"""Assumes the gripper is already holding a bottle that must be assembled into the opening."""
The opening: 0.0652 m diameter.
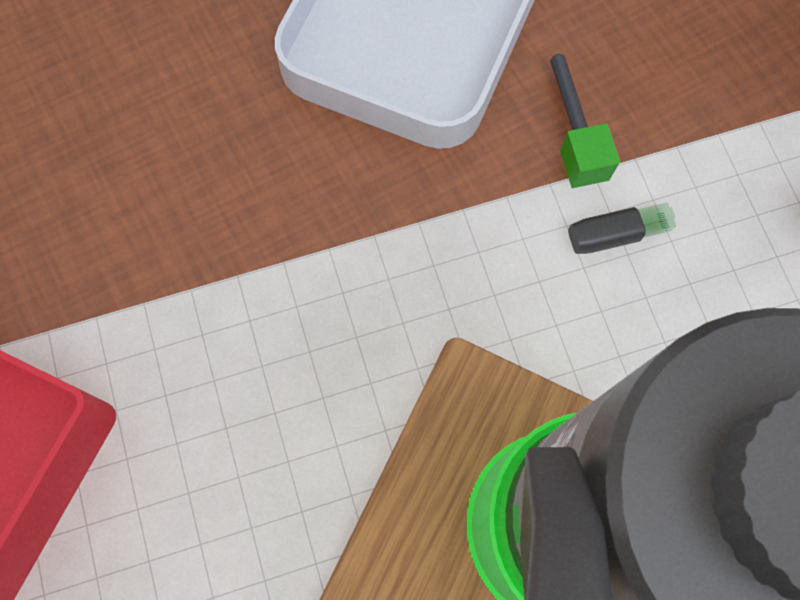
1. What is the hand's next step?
It's lined up and straight, so push it straight in.
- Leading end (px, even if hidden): (605, 522)
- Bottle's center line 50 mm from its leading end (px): (653, 516)
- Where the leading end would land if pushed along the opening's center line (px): (600, 522)
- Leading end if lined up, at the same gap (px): (606, 522)
